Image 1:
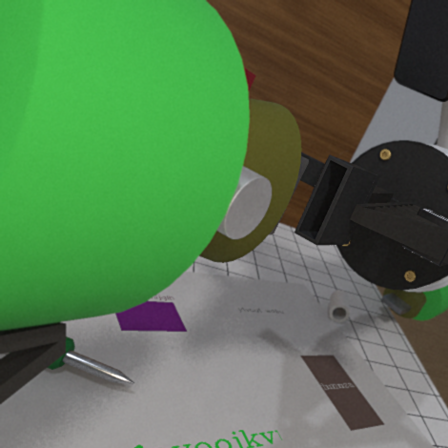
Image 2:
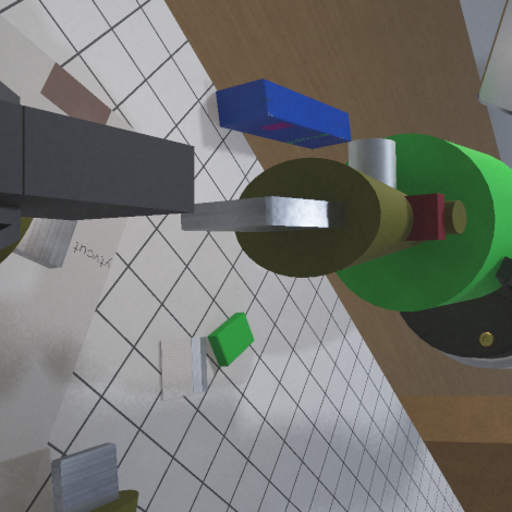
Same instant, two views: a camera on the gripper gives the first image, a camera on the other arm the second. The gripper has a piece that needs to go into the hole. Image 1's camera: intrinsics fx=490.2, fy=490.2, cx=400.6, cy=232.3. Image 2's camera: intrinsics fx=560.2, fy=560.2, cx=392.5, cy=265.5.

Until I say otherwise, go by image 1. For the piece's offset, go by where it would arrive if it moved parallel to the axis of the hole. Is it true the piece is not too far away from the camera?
No
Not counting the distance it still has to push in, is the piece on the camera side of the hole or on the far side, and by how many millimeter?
On the far side, 2.5 mm.
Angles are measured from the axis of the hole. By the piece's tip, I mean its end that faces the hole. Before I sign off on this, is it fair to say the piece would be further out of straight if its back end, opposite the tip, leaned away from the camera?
No
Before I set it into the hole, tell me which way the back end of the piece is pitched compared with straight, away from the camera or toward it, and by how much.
Toward the camera by 3.1°
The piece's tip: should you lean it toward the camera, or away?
toward
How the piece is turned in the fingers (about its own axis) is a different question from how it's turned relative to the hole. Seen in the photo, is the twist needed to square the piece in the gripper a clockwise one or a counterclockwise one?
It's a counterclockwise twist.
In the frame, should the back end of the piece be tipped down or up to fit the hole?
down
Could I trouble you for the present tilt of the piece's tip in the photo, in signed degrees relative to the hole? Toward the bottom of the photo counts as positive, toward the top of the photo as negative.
+2.8°
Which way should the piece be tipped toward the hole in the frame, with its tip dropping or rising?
rising
